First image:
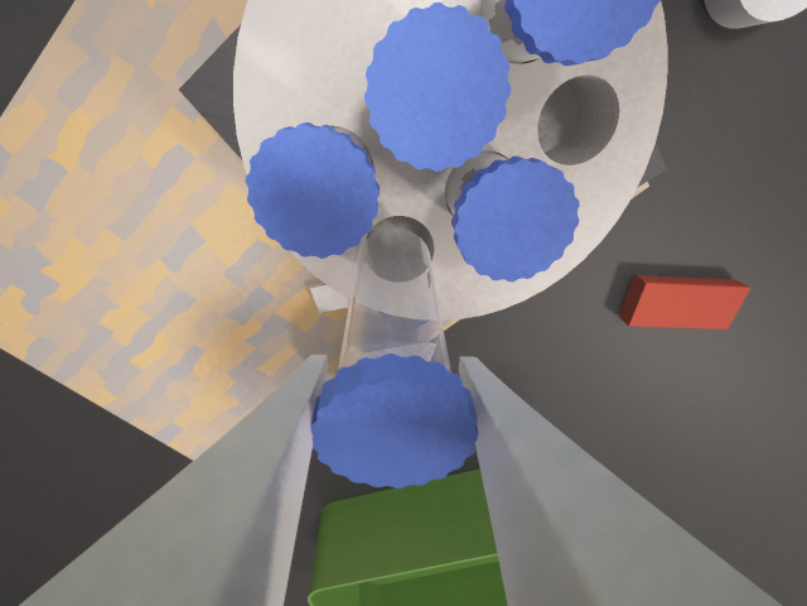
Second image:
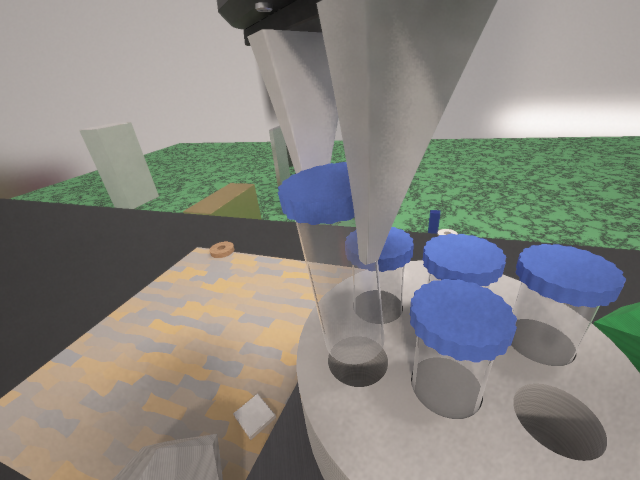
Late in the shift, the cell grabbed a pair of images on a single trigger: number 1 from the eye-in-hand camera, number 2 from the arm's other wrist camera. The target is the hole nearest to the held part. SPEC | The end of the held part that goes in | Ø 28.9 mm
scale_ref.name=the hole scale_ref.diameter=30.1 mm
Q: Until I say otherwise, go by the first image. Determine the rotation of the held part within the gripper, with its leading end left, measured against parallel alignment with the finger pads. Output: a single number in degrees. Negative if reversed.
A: 0
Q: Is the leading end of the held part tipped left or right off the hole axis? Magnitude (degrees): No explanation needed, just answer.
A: 1° right
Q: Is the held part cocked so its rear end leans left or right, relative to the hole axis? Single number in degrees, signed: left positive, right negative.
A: +1
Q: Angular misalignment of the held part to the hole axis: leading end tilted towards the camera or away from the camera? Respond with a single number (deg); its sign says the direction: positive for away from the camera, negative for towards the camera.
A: -5
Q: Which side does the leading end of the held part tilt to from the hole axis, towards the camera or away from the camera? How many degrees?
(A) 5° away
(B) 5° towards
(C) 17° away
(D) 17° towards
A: B
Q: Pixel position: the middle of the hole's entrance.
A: (399, 250)
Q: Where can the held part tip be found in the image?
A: (394, 260)
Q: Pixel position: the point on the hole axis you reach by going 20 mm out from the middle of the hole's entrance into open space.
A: (400, 269)
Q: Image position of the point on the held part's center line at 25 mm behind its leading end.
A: (394, 294)
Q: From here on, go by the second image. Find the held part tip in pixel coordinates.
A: (354, 339)
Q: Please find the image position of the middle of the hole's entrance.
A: (357, 359)
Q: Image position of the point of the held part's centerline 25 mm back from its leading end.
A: (348, 302)
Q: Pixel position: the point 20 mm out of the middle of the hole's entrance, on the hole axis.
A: (356, 331)
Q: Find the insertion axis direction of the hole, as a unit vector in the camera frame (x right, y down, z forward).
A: [0.09, 0.87, 0.49]
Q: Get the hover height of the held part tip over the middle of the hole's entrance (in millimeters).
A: 12.2
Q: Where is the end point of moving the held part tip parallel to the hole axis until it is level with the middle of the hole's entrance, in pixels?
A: (355, 356)
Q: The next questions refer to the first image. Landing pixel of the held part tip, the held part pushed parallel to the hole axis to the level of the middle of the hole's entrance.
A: (393, 250)
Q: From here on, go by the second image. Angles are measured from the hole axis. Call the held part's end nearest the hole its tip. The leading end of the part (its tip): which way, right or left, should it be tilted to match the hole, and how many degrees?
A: Left, 5°
